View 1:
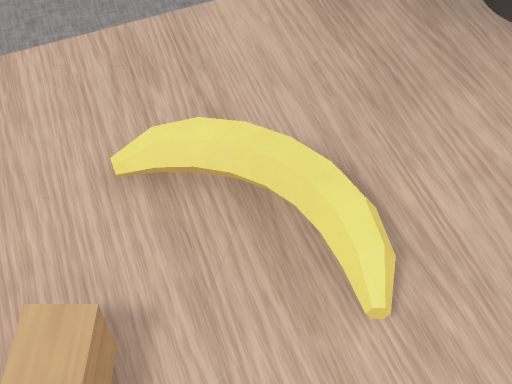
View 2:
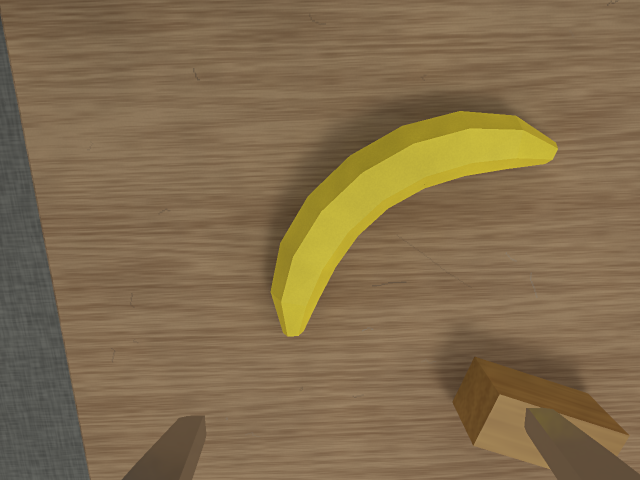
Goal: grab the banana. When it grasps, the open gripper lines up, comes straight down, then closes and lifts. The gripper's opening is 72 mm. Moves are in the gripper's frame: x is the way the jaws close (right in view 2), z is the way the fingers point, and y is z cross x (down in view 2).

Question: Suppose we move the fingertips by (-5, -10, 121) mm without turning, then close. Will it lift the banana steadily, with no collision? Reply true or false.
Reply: false

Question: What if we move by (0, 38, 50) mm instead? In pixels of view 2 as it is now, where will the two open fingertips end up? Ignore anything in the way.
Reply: (247, 425) and (452, 420)

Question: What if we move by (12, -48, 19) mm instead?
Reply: (257, 195) and (558, 189)
